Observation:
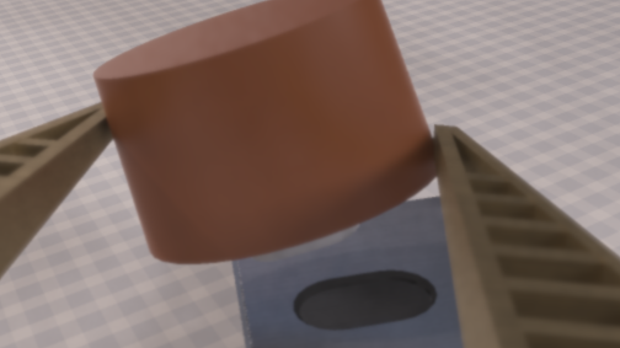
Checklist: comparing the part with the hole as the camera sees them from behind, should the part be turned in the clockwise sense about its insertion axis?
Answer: No

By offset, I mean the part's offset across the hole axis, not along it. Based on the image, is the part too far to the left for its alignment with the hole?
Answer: Yes

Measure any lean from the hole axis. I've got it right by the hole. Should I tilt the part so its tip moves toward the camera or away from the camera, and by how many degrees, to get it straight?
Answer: Tip toward the camera, 2°

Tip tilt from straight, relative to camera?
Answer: 2° away from the camera.

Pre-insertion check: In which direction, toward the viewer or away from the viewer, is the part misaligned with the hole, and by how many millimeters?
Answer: Away from the viewer, 1 mm

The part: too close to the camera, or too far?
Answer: Too far

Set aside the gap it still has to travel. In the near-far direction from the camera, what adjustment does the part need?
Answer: Move it nearer the camera.

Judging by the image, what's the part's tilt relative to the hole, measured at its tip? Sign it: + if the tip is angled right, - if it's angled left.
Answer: 12°

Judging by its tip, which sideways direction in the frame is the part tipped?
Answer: Right

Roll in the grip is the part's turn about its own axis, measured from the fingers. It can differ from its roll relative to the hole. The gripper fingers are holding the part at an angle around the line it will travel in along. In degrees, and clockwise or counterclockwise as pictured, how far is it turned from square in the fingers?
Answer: 8 degrees, counterclockwise
